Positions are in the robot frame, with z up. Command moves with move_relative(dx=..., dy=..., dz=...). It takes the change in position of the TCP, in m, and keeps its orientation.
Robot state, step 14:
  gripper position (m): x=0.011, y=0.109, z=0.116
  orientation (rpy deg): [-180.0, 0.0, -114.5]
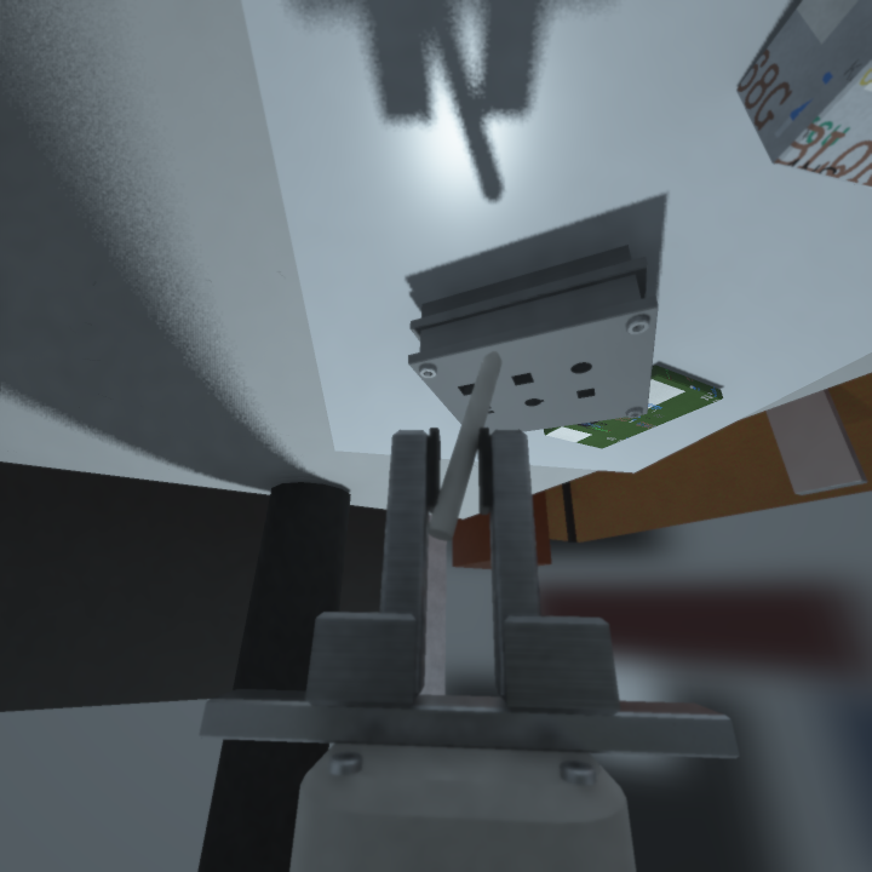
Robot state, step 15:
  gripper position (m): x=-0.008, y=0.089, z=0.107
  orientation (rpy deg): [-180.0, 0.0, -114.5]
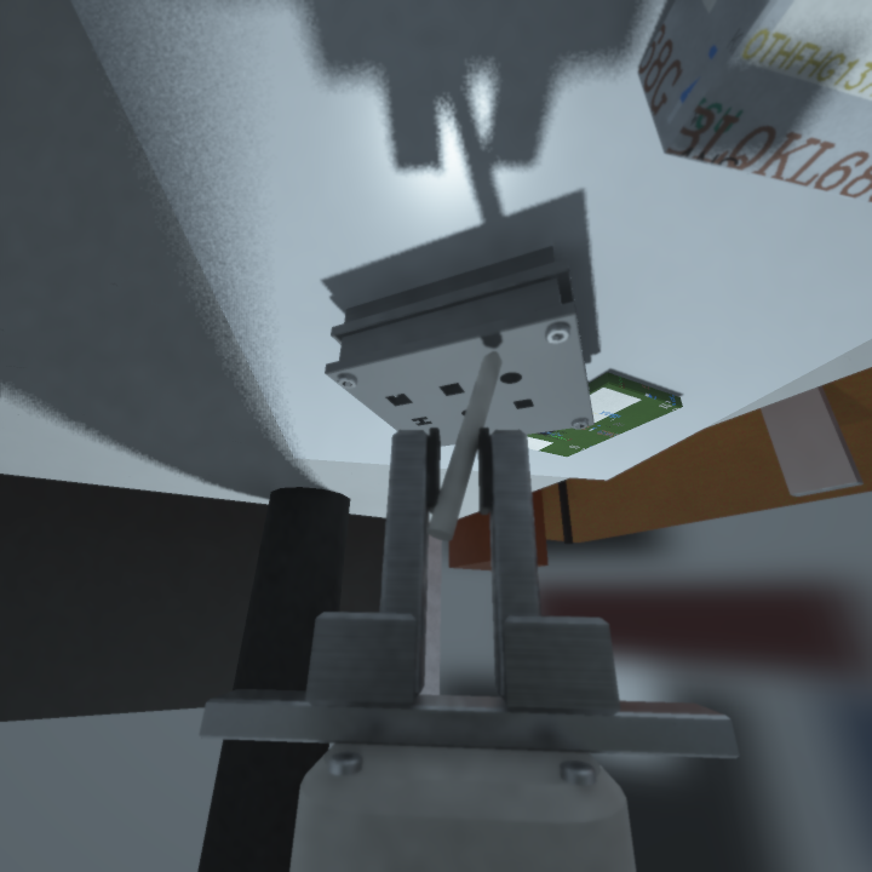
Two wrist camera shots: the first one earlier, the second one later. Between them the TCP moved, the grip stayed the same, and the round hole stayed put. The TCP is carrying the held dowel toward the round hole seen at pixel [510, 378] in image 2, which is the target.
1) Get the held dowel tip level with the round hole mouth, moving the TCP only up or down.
move_relative(dx=0.000, dy=0.000, dz=-0.002)
